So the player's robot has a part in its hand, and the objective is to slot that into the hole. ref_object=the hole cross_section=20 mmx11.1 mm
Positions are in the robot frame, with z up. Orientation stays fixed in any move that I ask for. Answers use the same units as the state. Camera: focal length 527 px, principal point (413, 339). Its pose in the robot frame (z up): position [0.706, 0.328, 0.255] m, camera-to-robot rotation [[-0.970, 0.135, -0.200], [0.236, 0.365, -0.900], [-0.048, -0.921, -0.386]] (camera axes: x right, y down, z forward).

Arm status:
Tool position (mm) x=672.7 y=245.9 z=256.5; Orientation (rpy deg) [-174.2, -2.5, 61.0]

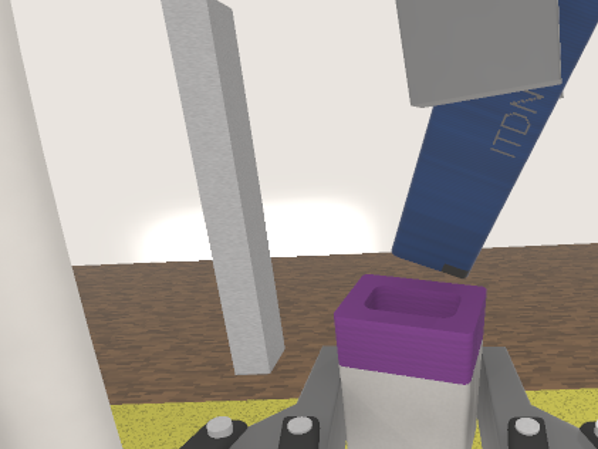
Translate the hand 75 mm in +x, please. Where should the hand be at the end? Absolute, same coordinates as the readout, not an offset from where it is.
x=747.7 y=245.9 z=256.5
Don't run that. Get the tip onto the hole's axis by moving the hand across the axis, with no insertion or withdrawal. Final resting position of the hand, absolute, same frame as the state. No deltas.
x=679.2 y=253.9 z=255.0
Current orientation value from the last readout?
[-174.2, -2.5, 61.0]
